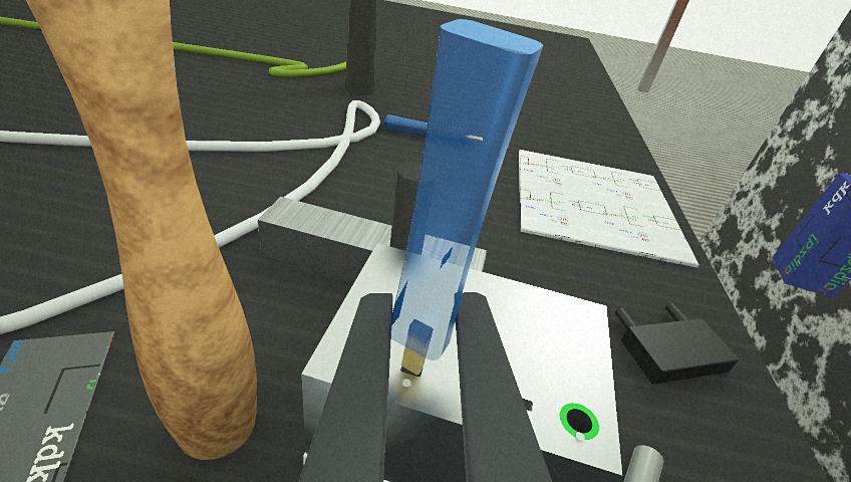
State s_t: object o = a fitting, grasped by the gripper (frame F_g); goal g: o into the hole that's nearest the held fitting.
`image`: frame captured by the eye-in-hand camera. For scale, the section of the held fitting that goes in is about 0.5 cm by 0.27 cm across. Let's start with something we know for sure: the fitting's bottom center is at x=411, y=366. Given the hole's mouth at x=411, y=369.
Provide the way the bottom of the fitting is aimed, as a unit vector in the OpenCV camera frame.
[-0.16, 0.76, 0.63]

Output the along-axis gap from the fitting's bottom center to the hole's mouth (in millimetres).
1.0 mm

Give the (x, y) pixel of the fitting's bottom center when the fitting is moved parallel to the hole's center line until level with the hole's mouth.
x=411, y=369

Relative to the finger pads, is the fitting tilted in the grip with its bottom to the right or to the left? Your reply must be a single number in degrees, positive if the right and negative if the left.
-9

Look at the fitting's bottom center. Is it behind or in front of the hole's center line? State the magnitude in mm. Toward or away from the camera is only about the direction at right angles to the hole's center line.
Behind, 0.1 mm

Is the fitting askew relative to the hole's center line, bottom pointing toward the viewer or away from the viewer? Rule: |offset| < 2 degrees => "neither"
neither

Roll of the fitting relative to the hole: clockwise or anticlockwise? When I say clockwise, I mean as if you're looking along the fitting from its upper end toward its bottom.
Clockwise

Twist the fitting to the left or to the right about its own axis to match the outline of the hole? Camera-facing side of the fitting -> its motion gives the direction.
Right

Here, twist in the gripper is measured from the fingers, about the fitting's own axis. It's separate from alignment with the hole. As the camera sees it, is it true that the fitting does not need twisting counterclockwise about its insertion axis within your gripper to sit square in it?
No

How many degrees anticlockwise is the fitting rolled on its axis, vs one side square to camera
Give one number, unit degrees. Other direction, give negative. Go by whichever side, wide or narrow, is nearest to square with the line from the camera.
-18
